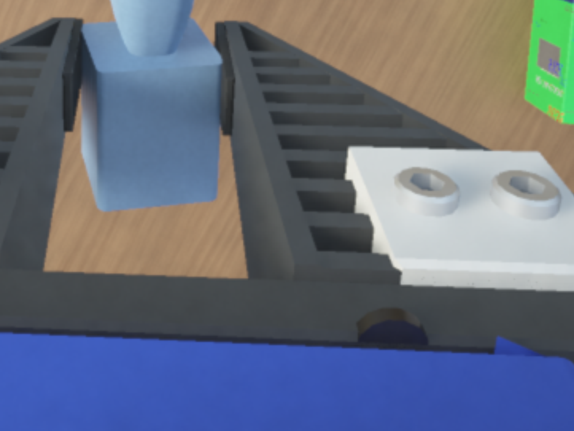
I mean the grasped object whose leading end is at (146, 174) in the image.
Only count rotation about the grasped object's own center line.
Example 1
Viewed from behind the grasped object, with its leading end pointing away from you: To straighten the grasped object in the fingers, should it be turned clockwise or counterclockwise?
Clockwise
